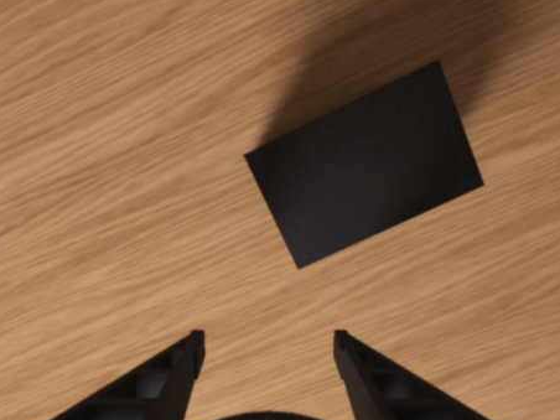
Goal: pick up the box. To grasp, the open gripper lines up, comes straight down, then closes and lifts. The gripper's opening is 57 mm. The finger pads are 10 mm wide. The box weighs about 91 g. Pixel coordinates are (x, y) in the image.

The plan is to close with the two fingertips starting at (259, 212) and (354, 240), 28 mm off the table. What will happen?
It slips out as the fingers close.
